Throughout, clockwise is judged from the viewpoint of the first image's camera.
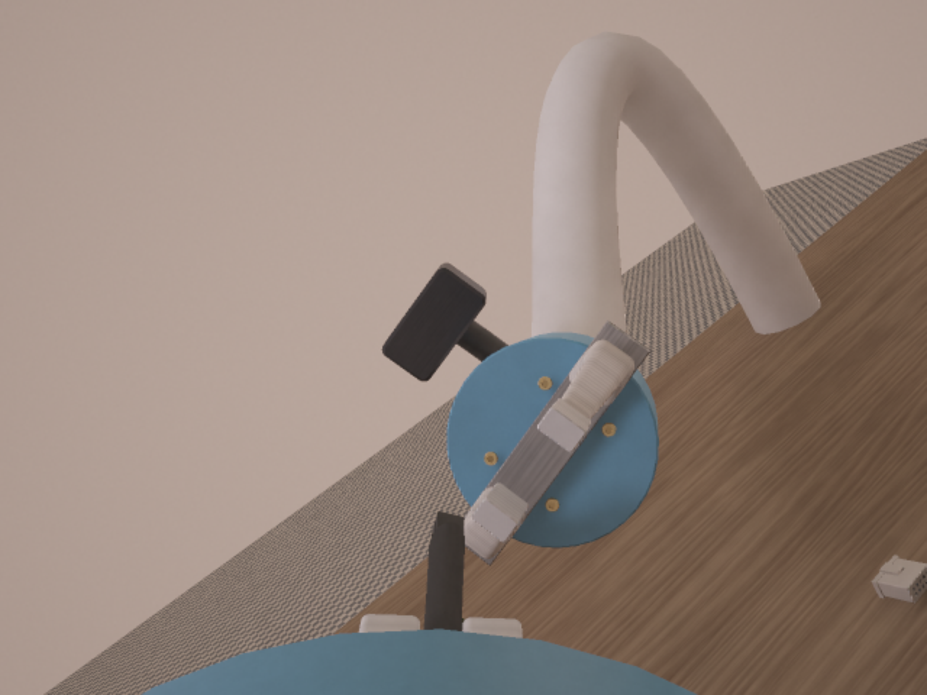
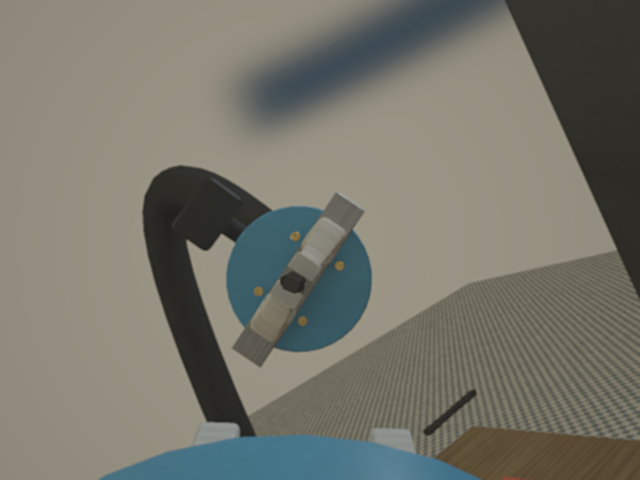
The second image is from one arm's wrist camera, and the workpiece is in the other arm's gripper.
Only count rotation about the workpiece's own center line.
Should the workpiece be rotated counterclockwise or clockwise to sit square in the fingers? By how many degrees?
12° counterclockwise
